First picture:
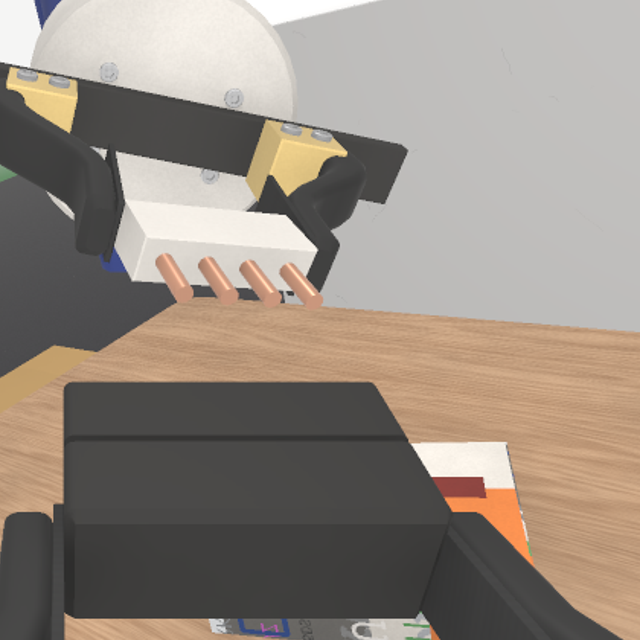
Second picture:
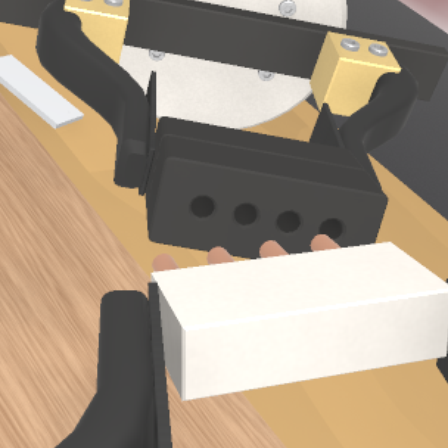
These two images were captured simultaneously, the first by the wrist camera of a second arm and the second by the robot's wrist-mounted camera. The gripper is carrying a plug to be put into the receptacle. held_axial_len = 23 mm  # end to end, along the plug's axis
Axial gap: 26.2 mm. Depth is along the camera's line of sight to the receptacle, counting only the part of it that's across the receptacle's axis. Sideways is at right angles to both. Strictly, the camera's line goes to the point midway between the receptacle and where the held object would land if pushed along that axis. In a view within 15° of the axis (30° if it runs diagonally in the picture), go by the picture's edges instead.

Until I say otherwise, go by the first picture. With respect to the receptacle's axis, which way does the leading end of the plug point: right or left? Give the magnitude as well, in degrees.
9° right
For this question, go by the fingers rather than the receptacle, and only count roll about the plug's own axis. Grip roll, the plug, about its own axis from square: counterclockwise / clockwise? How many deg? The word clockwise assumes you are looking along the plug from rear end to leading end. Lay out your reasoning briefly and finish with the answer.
Across its leading end, its midline runs from (248,306) to (254,290)
Square in the fingers, that would run from (248,306) to (254,290)
So it's rolled about 0°
Final answer: 0°
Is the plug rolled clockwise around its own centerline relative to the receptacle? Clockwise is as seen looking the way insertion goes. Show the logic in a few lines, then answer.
Across its leading end, its midline runs from (248,306) to (254,290)
Matched to the receptacle, that would run from (249,306) to (252,290)
So it's rolled about 11° counterclockwise
Final answer: no
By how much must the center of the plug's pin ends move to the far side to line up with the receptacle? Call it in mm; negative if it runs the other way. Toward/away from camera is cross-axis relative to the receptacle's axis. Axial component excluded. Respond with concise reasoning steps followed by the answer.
The first picture: leading end at (251,298), receptacle at (213,431)
The second picture: leading end at (243,253), receptacle at (267,219)
Let g be the gap along the axis, d the offset away from the first picture's camera, and s the offset to the right in the first picture
s ≈ 11.6 mm
In the first picture it looks 19.1 mm out along the axis: 0.65 g - 0.76 d + 0.06 s = 19.1
In the second picture it looks 3.2 mm out along the axis: 0.48 g + 0.49 d - 0.73 s = 3.2
Solving: g = 26.2 mm, d = -1.8 mm
Final answer: +1.8
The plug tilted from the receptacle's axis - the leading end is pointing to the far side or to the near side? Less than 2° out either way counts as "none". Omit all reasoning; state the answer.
far side
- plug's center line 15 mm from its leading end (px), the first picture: (216,251)
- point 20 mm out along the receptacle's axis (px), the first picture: (191,350)
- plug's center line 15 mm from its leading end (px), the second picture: (289,306)
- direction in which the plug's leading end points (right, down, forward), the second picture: [-0.23, -0.21, 0.95]
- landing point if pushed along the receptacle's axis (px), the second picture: (220,179)
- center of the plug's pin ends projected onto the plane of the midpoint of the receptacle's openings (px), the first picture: (294,396)
